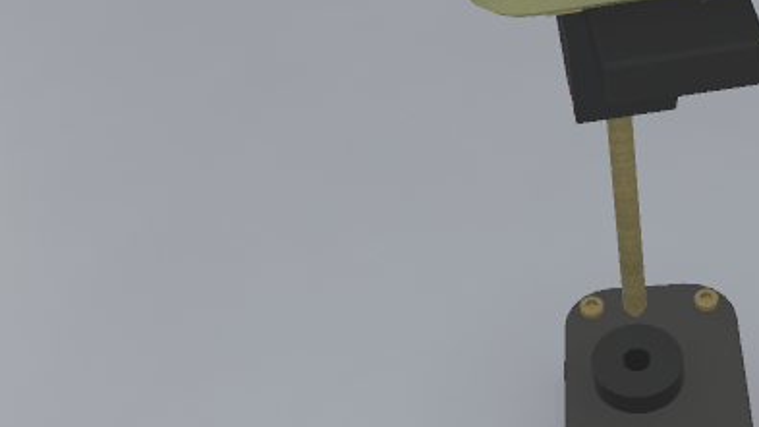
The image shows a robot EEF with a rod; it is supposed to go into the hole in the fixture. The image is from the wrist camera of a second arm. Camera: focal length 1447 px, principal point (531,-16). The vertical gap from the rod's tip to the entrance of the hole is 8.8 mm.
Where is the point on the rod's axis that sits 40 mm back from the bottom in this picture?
(622,151)

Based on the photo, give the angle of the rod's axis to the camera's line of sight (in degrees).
41 degrees

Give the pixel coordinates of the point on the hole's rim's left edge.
(622,360)

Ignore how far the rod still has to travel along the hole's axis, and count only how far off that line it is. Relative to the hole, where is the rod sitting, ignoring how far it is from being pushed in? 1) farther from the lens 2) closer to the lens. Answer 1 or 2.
1

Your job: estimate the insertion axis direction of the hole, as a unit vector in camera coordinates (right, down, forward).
[0.10, 0.81, 0.58]

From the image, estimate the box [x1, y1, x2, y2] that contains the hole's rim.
[622, 348, 651, 371]

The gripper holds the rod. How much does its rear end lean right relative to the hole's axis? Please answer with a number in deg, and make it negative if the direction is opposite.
0

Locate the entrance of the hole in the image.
(636,359)

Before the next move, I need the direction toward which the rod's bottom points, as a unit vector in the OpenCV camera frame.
[0.10, 0.81, 0.58]

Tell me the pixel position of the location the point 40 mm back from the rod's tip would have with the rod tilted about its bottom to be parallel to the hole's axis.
(622,151)

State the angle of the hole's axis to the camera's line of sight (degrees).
40 degrees

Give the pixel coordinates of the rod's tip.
(635,313)

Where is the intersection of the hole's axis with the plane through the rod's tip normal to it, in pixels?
(634,327)

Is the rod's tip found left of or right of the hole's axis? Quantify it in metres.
right, 0.0005 m

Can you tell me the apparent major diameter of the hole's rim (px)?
29 px

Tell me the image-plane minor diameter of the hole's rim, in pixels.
23 px
